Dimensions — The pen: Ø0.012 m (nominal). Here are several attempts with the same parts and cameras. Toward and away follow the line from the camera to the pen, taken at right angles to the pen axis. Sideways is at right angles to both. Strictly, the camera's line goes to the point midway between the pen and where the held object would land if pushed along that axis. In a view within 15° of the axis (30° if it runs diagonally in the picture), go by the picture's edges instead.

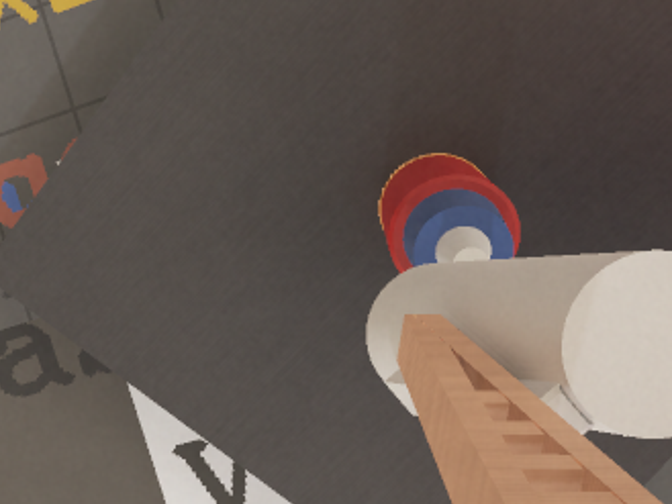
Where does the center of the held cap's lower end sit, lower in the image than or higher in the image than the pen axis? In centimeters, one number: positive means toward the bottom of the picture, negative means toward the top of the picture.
0.69
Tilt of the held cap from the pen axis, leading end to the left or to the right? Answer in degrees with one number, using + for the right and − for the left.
-18
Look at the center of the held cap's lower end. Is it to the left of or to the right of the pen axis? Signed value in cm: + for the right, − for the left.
-0.34
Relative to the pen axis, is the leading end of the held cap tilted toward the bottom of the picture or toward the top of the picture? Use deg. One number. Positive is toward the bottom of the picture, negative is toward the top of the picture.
9
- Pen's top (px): (470, 263)
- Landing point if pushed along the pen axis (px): (432, 323)
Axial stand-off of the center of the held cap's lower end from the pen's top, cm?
Unclear when looking along the axis: about 0.00 to 1.40 cm. A side view would settle it.

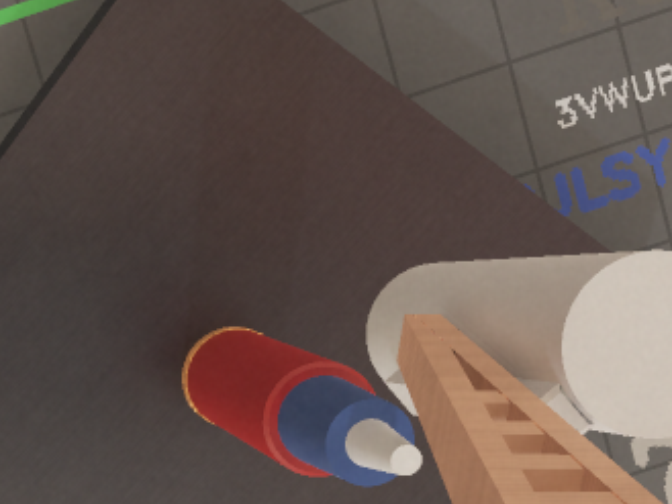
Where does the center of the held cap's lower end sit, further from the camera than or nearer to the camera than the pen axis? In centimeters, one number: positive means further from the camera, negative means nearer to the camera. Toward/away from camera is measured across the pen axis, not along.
-0.60
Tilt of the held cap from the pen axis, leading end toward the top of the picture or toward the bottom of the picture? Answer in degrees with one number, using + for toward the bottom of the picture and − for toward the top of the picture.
4
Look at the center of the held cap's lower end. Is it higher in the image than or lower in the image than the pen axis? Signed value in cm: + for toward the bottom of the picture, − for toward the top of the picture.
-1.43
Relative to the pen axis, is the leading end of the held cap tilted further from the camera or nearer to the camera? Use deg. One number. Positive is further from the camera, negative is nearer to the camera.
3
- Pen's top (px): (406, 460)
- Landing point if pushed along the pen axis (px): (409, 326)
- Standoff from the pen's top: 0.72 cm
